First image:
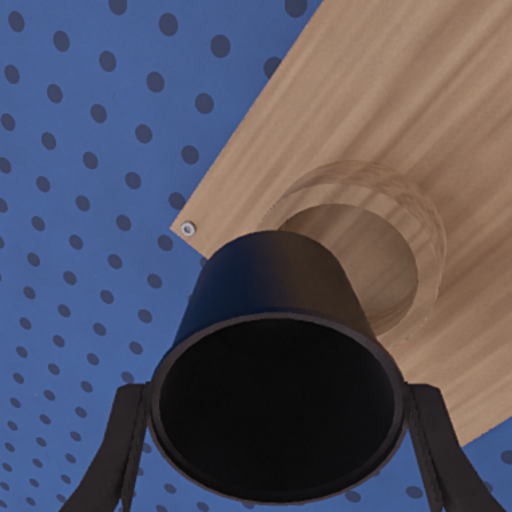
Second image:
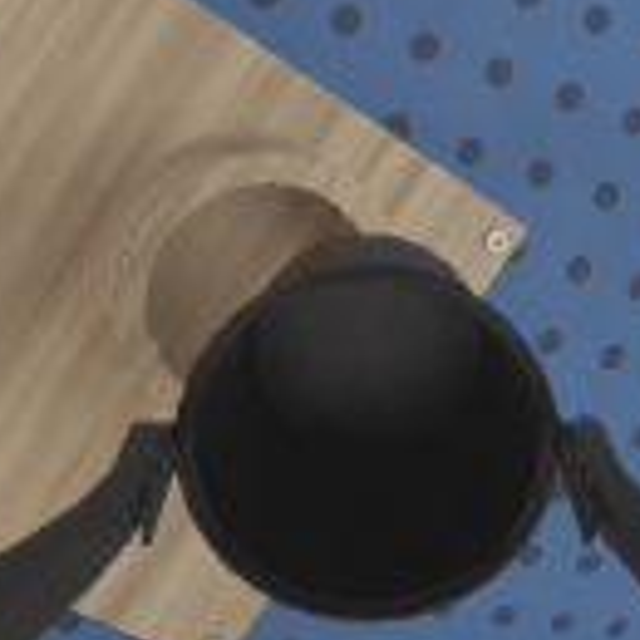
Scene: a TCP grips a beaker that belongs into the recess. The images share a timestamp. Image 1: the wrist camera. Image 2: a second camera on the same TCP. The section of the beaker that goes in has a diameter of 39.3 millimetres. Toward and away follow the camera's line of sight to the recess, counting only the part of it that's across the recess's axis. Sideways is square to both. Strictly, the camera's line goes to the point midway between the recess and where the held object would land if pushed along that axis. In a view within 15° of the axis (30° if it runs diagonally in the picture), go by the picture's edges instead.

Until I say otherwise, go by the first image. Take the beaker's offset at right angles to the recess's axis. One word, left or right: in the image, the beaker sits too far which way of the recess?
left
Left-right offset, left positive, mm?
12 mm
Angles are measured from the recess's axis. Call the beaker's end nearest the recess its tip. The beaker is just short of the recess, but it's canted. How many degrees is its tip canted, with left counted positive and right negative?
+18°
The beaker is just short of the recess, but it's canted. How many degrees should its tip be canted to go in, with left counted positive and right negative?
-18°
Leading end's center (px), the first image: [271, 299]
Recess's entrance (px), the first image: [337, 276]
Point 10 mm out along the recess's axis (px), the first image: [329, 293]
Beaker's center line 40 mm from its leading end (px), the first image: [274, 403]
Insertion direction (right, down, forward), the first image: [0.40, -0.50, 0.77]
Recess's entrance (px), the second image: [262, 299]
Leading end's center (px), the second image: [367, 347]
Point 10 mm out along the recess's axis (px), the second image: [277, 318]
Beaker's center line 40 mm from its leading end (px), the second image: [367, 440]
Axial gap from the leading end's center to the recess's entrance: 22 mm
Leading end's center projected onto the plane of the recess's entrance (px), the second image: [329, 304]
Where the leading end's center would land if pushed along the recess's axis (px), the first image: [294, 263]
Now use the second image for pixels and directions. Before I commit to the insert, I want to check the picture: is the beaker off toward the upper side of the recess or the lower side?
It's off toward the lower side in the picture.
